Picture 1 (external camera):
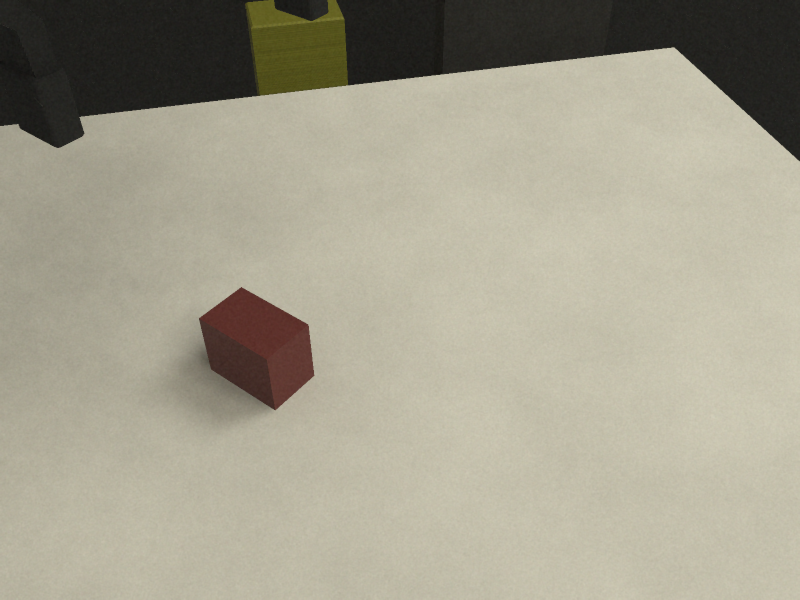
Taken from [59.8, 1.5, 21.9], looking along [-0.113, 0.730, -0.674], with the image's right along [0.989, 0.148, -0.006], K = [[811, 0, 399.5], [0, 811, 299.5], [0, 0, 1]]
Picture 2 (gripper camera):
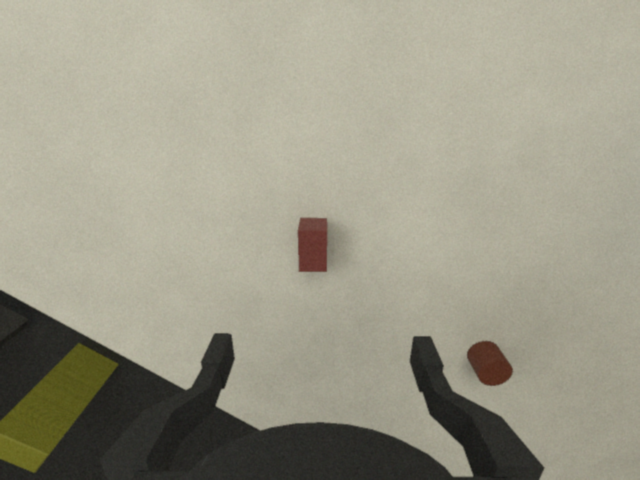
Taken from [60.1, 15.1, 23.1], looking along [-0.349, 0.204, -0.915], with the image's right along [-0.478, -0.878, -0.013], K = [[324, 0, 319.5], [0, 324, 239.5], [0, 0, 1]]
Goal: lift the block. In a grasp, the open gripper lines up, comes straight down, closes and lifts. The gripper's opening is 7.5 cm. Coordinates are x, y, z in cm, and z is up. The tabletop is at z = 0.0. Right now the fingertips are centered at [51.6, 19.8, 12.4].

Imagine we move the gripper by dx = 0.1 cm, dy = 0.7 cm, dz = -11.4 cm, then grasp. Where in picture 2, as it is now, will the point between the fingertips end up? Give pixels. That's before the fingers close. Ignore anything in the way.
[314, 242]

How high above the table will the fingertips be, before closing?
1.0 cm

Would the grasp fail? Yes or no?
No

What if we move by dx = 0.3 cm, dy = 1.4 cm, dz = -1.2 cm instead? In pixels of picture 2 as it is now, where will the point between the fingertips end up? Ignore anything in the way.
[291, 335]

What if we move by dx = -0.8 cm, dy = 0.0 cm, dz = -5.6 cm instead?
[329, 289]
